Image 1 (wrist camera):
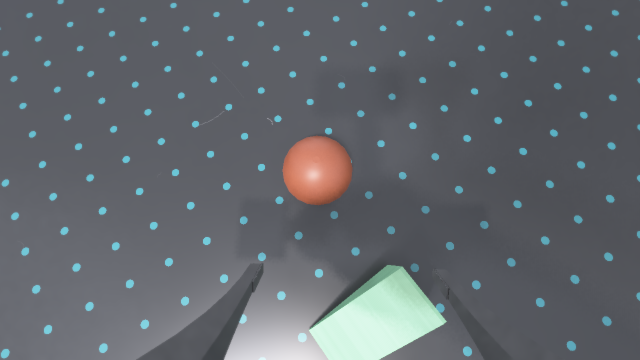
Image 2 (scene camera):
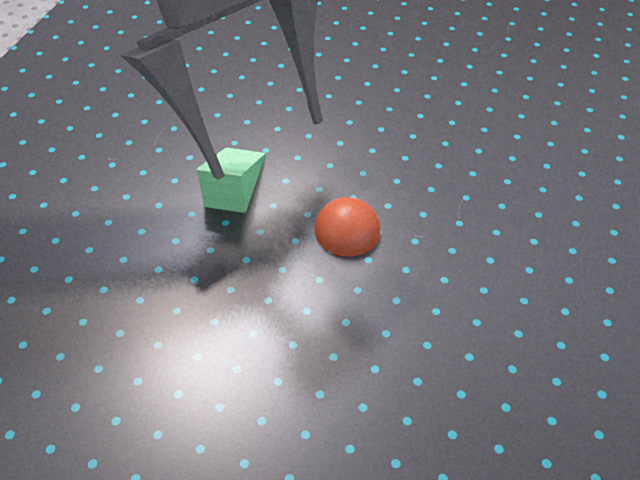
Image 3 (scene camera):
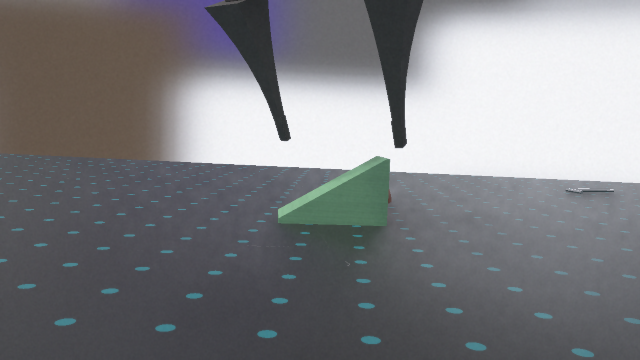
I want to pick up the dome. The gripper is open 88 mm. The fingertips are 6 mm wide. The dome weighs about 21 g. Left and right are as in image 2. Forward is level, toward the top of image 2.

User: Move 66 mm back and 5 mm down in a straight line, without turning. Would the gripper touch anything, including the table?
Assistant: No
